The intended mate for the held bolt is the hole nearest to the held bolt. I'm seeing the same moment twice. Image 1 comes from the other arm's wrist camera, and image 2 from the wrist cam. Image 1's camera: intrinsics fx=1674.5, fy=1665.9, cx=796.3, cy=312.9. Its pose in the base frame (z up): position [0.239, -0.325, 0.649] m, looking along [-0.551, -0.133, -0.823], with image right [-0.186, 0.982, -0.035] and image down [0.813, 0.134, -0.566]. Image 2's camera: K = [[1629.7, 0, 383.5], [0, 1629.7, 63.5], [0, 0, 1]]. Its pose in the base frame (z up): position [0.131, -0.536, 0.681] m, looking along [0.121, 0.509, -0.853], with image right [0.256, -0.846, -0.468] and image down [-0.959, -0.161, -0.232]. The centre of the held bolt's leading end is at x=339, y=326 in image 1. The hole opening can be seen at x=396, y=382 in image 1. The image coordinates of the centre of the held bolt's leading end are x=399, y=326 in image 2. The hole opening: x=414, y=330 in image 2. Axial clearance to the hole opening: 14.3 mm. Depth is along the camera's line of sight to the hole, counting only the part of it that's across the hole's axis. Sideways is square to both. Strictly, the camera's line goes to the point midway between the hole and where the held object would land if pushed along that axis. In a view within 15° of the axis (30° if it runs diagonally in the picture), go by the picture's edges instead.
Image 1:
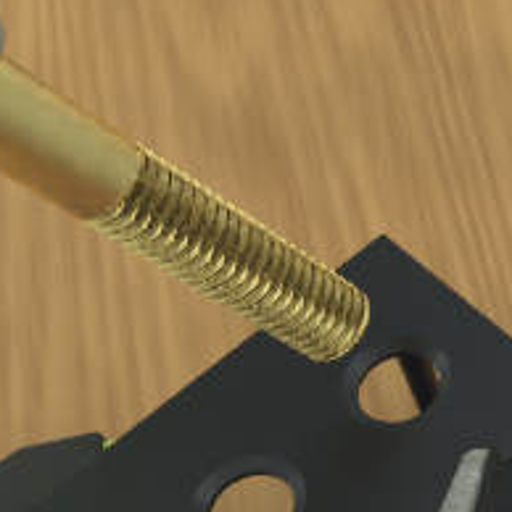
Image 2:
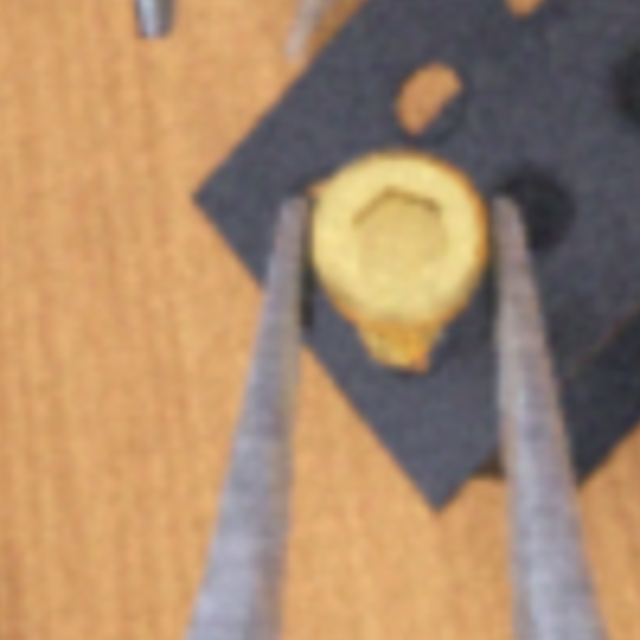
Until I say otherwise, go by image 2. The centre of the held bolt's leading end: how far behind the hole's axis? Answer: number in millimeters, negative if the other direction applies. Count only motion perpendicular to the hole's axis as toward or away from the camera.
-4.7
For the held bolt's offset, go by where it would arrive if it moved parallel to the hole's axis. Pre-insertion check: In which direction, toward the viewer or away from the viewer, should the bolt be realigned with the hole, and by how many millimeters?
Away from the viewer, 4.7 mm
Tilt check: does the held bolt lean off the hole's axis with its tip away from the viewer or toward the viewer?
away
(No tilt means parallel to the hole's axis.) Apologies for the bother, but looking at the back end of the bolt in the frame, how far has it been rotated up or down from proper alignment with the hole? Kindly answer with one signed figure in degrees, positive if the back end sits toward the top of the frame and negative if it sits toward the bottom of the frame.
+7°
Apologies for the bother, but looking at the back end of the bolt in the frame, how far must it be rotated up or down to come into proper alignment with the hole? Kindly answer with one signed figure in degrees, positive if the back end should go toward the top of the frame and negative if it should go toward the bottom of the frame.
-7°
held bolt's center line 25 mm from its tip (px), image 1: x=204, y=241
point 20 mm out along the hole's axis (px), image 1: x=362, y=304
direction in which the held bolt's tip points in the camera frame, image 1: [0.49, 0.44, 0.75]
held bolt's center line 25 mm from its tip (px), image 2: x=399, y=304
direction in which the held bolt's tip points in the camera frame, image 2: [0.01, 0.28, 0.96]
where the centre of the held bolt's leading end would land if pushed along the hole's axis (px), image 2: x=440, y=335
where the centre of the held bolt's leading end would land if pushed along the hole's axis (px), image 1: x=364, y=380
